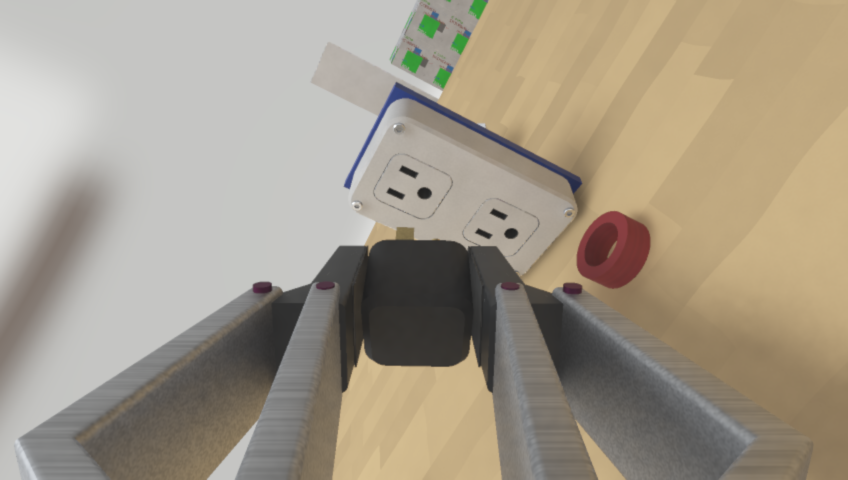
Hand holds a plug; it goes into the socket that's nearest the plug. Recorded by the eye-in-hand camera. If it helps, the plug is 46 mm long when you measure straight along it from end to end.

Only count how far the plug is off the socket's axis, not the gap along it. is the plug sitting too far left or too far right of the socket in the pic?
too far right

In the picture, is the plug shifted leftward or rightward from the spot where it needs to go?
It's shifted rightward.

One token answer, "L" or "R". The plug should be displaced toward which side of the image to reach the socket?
L

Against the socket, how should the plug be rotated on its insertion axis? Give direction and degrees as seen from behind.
Clockwise 27°

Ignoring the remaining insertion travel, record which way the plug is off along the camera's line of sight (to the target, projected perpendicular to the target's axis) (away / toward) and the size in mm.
Toward, 5.0 mm

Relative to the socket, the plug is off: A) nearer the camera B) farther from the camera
A
